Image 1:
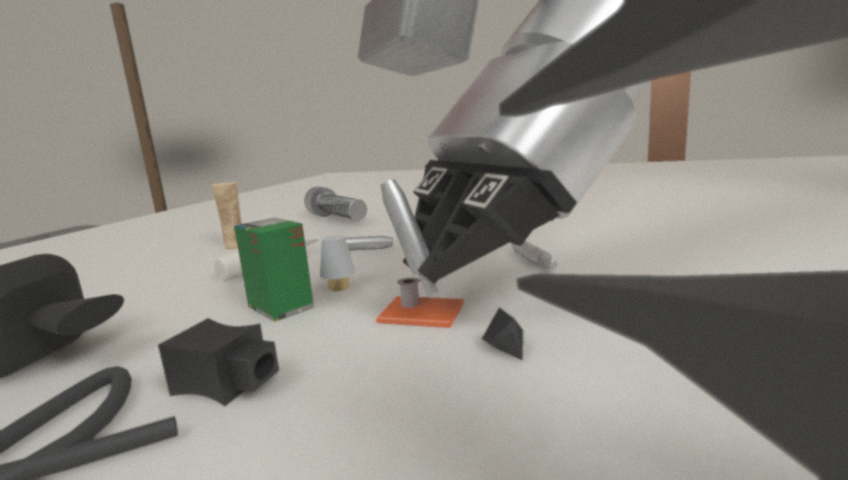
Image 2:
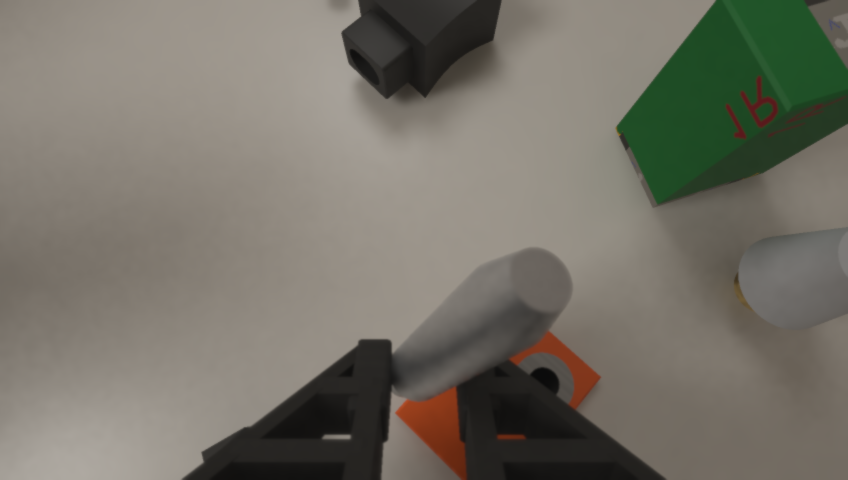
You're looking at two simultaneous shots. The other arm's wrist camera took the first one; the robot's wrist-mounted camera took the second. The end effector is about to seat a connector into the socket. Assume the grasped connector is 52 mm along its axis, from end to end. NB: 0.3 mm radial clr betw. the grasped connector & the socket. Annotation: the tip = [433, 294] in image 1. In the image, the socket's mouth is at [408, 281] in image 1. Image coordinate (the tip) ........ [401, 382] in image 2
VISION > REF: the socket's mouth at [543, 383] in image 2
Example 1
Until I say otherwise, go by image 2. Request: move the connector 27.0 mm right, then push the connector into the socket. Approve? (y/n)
No. Tilt the connector's tail end 17° left and 12° down in the image, pivoting on its tip. Then make that move, and guide it straight in.
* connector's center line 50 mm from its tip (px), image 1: [389, 186]
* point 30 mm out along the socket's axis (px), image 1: [403, 220]
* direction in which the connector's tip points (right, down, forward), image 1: [0.37, 0.93, 0.06]
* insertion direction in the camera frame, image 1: [0.07, 0.97, 0.25]
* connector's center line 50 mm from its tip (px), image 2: [530, 286]
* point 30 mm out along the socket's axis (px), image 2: [599, 390]
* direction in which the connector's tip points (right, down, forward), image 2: [-0.29, 0.44, 0.85]
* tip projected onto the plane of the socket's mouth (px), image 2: [401, 382]
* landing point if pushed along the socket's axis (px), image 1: [433, 298]

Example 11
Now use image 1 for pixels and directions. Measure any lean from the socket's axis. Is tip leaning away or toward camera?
toward

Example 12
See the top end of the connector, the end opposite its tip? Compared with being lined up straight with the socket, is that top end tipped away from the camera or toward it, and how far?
Away from the camera, 11 degrees.
